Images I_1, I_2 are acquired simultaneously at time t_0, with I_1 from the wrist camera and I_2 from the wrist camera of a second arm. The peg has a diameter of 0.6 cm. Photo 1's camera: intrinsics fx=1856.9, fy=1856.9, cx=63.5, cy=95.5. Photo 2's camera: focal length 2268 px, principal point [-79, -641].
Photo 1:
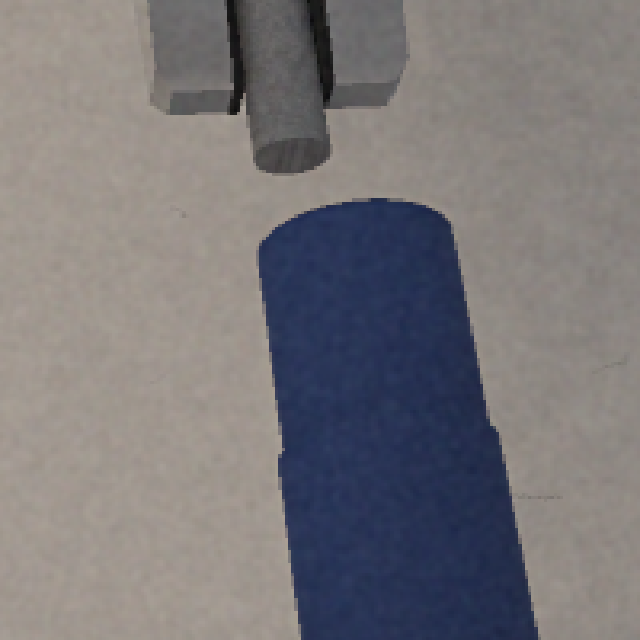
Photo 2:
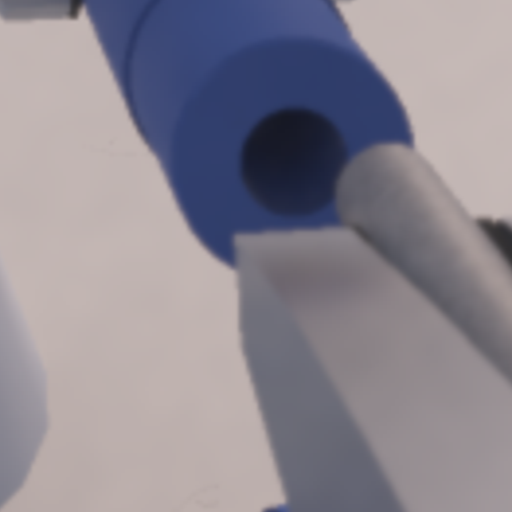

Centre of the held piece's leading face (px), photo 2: [294, 162]
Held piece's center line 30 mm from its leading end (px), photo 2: [204, 14]
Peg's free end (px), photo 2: [389, 197]
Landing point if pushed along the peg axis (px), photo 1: [340, 156]
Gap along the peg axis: 7.3 mm
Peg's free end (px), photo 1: [292, 156]
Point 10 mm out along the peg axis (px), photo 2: [346, 136]
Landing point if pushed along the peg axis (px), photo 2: [322, 208]
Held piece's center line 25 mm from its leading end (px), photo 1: [407, 572]
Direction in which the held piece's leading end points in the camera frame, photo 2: [0.05, 0.00, -1.00]
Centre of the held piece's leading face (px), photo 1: [354, 241]
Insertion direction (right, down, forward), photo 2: [0.05, 0.00, -1.00]
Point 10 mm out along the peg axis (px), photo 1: [309, 275]
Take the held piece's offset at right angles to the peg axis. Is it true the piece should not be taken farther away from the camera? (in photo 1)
Yes
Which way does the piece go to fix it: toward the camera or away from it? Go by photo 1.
Toward the camera, 1.2 mm.
